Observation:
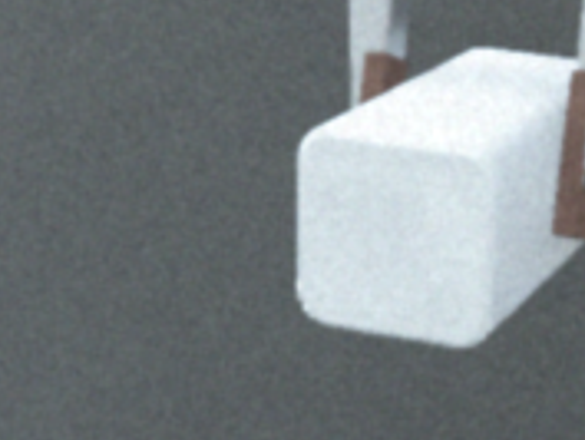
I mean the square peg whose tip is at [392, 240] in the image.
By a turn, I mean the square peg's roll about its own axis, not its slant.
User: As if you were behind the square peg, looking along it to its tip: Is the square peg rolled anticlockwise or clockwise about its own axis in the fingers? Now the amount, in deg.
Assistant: anticlockwise, 2 degrees
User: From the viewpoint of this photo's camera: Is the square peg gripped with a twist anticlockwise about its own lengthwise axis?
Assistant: no
